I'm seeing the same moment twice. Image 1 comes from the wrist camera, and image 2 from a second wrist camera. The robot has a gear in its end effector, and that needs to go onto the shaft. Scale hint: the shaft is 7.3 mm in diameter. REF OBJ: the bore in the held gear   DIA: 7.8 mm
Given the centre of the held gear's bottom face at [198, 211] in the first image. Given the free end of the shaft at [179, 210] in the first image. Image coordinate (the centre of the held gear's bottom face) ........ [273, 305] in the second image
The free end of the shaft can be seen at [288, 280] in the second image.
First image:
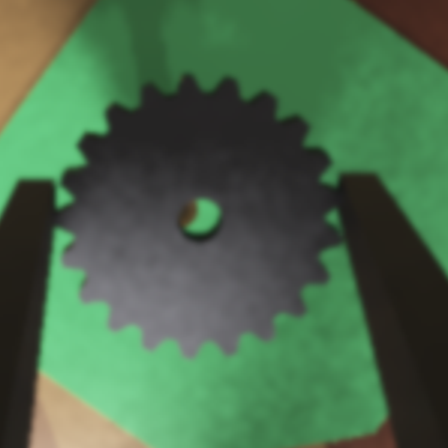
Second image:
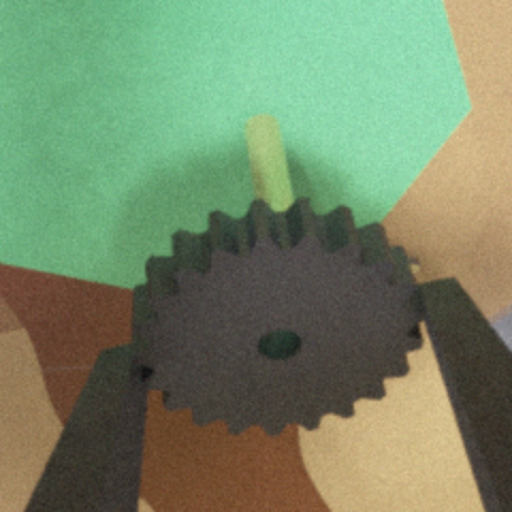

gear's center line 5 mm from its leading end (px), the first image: [198, 216]
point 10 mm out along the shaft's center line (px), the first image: [180, 213]
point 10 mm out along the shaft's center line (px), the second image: [295, 324]
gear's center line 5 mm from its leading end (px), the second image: [276, 325]
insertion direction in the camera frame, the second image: [-0.10, -0.75, 0.65]
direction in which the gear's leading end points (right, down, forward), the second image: [-0.08, -0.67, 0.74]
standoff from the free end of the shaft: 4.9 mm
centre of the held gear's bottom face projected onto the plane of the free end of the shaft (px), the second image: [270, 284]
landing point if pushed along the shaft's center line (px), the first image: [197, 209]
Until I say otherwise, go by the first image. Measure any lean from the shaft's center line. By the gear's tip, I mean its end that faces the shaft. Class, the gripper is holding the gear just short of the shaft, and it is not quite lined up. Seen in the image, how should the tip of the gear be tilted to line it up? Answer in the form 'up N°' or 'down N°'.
down 6.9°
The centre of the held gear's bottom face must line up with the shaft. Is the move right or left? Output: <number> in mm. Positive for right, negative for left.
-3.3
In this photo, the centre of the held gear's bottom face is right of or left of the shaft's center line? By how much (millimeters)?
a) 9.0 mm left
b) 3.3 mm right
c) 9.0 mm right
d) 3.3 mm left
b
